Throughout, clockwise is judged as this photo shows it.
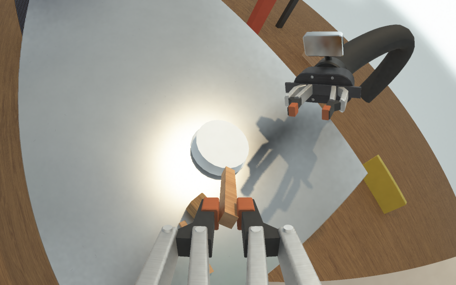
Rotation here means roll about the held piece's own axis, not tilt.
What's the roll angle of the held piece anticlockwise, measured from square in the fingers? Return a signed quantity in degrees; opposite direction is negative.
-27
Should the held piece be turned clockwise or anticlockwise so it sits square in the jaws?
anticlockwise
